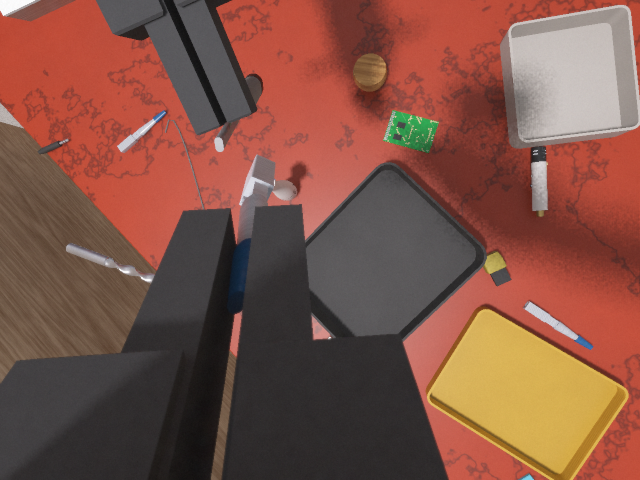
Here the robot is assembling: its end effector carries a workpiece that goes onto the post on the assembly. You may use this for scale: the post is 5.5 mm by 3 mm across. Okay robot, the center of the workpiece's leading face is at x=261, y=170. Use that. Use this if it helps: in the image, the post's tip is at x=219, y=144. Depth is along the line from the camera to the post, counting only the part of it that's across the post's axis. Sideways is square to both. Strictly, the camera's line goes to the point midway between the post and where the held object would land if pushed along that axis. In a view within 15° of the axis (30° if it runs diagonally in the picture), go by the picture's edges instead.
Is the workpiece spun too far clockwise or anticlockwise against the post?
clockwise
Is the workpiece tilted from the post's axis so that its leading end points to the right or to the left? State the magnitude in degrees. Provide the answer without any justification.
Left, 1°
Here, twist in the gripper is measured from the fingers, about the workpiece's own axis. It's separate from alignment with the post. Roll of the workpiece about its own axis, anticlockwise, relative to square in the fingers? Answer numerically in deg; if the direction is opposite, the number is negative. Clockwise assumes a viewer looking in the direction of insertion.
-28
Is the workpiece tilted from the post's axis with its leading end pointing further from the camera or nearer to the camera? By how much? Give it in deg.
Further, 7°
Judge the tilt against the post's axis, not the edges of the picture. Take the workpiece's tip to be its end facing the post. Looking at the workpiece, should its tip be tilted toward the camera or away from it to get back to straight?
toward
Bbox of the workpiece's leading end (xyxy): [246, 153, 276, 186]
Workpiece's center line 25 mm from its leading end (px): x=256, y=196
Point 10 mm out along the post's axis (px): x=213, y=154
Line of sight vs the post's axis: 23°
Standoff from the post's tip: 1.03 cm
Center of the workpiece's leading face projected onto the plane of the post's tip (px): x=264, y=159
